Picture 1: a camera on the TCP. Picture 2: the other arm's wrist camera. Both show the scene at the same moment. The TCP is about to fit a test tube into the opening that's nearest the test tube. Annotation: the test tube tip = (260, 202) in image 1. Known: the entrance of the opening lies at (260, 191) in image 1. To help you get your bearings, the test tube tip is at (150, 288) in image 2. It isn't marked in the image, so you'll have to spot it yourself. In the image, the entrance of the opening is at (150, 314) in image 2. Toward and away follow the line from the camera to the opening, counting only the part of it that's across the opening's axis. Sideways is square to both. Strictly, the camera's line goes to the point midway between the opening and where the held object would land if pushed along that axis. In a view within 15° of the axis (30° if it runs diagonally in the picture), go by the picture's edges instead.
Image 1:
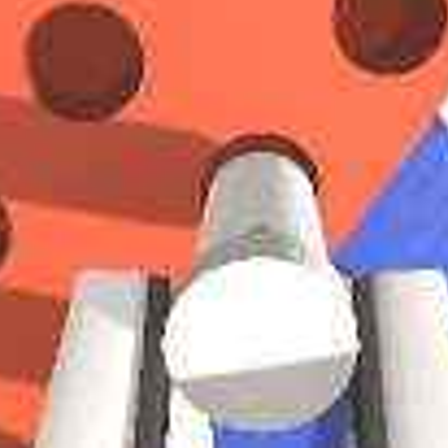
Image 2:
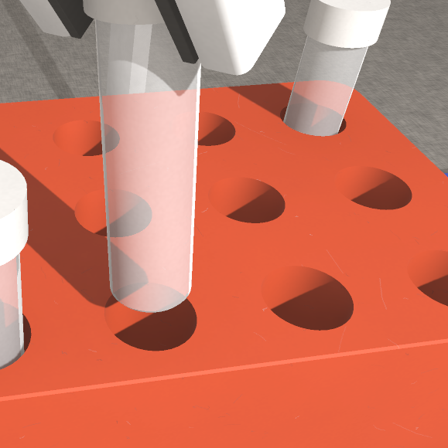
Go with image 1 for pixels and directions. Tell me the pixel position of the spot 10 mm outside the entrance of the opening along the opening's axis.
(269, 205)

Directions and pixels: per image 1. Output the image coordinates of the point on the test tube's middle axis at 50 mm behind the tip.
(260, 306)

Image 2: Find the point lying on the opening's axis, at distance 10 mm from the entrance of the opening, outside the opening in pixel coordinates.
(155, 279)

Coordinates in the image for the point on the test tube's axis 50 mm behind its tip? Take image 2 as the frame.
(148, 31)

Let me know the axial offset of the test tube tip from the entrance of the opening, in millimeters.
7.1 mm

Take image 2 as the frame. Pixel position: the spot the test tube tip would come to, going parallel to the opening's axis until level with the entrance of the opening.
(146, 312)

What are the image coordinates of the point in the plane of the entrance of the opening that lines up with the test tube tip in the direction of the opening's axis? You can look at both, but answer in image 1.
(254, 191)

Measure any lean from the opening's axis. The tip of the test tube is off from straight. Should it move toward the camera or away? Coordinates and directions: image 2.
away

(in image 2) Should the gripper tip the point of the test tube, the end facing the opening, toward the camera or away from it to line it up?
Away from it

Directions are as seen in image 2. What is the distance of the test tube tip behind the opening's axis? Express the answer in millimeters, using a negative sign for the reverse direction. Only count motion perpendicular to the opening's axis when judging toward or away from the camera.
0.4

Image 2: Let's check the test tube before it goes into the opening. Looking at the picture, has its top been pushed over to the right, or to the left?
Left

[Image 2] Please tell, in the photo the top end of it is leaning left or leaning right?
left

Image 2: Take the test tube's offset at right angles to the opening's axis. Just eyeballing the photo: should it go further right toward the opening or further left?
It should go further right.

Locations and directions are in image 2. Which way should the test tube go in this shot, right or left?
It should go right.

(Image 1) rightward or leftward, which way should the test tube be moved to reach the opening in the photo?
rightward
